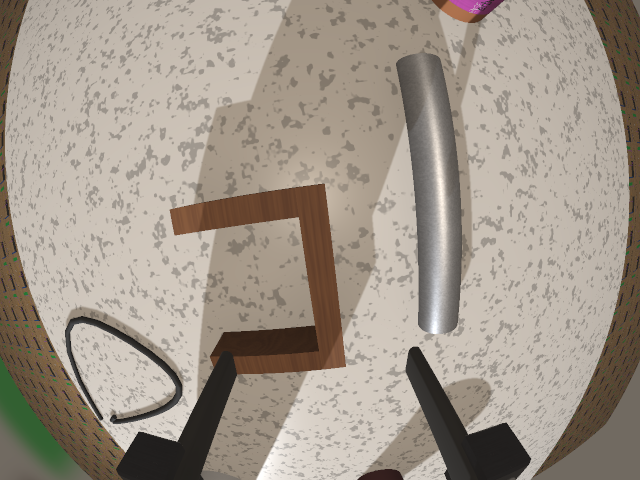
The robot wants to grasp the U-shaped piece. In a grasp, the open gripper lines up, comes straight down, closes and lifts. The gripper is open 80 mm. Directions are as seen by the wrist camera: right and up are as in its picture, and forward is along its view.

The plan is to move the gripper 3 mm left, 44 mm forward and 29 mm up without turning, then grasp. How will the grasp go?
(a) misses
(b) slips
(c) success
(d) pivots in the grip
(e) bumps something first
b
